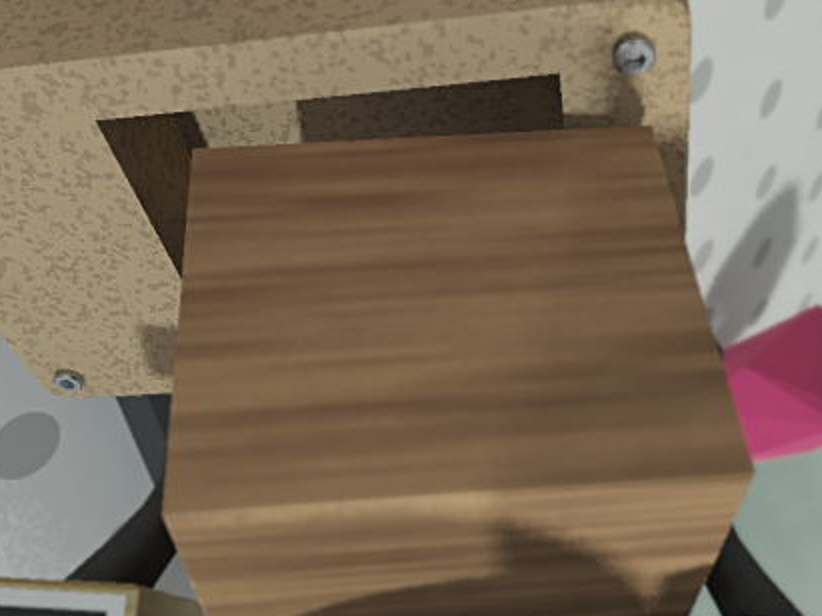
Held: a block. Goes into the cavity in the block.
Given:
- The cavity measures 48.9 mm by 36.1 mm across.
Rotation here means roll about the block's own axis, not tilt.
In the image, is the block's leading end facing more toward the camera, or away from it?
away

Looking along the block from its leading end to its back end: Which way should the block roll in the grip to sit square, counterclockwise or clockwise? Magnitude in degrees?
0 degrees
